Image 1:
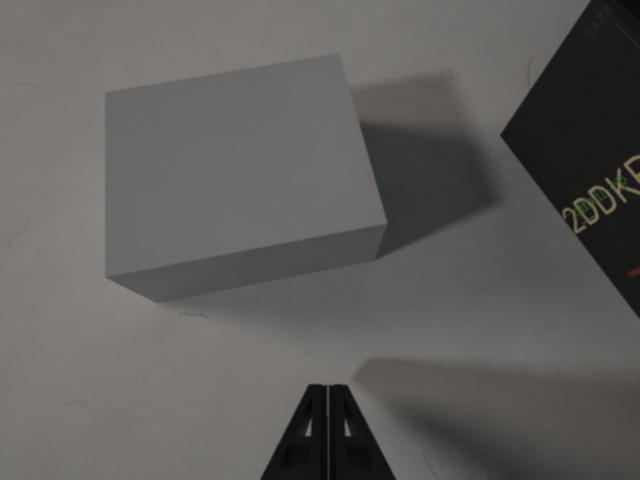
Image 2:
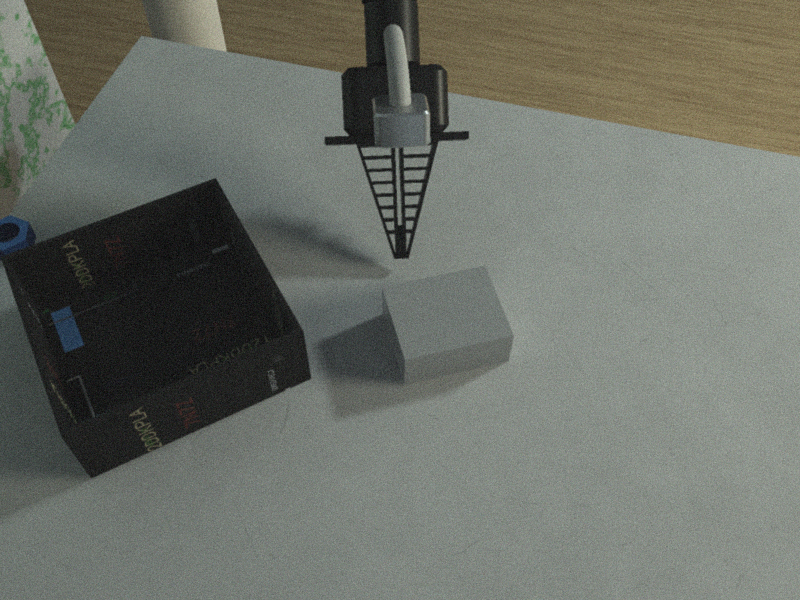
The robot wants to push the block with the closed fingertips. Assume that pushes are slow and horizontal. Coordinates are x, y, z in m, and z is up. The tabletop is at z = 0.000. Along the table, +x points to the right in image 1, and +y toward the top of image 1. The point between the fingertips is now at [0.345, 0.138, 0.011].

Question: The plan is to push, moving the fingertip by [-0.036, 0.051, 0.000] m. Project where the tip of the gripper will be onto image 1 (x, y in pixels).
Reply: [223, 234]

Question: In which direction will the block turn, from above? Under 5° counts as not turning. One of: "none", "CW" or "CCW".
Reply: CW

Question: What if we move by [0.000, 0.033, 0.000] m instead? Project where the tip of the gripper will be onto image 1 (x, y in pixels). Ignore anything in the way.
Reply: [327, 284]

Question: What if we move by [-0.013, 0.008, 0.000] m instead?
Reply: [285, 365]

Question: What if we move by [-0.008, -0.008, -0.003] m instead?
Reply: [302, 419]
